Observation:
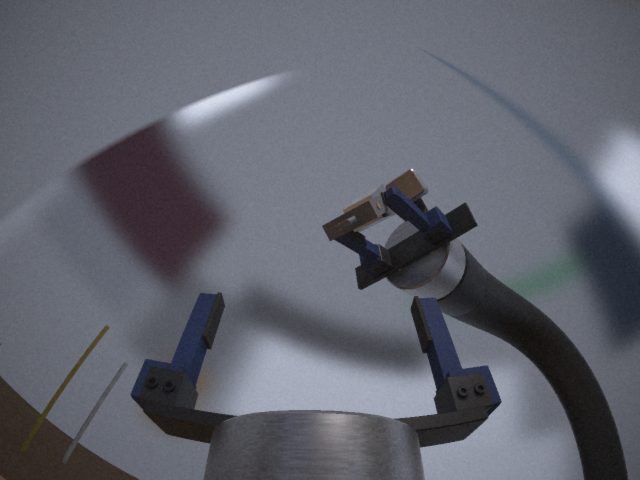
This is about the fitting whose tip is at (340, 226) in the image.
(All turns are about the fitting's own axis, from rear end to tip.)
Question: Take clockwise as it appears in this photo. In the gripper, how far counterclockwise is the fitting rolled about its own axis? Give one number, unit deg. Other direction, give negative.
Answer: -6
